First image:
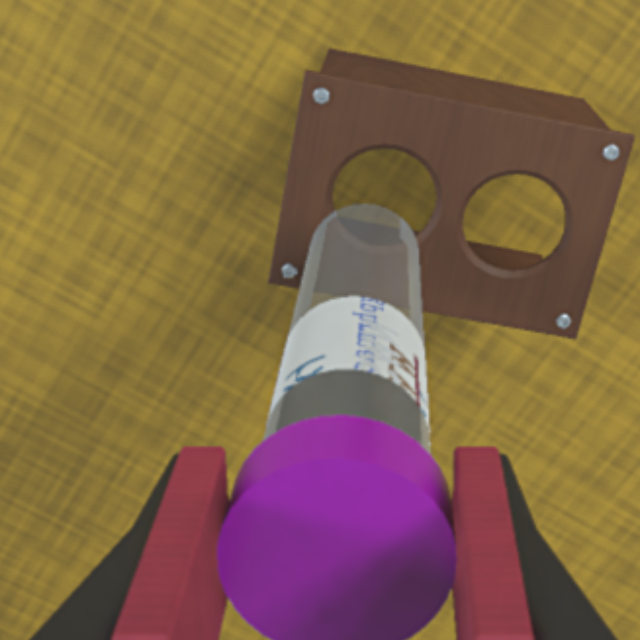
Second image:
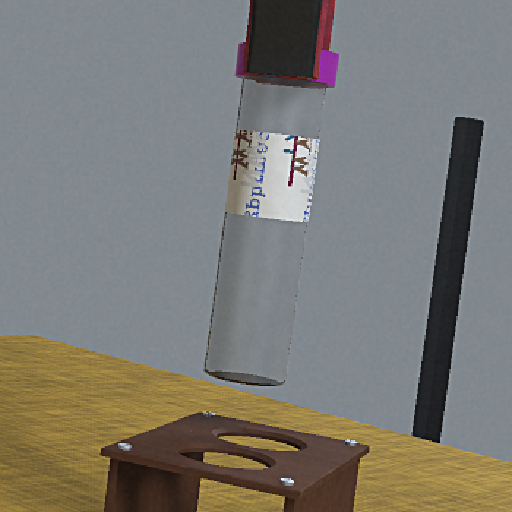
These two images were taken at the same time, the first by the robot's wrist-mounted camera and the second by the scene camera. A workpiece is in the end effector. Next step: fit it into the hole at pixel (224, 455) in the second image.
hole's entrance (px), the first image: [515, 225]
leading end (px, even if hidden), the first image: [364, 253]
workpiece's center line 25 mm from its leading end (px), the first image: [360, 295]
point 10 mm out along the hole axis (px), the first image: [519, 238]
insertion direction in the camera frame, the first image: [0.00, -0.30, 0.95]
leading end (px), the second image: [244, 378]
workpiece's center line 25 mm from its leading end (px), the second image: [253, 306]
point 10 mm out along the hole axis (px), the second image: [228, 424]
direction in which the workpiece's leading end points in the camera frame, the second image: [-0.12, 0.99, 0.06]
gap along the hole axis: 18.7 mm
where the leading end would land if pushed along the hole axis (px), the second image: [237, 432]
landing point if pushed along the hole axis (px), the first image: [366, 227]

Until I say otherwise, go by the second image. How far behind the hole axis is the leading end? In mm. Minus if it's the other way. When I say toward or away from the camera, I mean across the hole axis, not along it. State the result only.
41.4

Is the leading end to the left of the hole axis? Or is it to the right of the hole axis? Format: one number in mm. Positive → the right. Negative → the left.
3.1

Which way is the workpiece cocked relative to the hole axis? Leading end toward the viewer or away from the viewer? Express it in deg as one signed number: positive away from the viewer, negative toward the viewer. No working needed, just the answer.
0
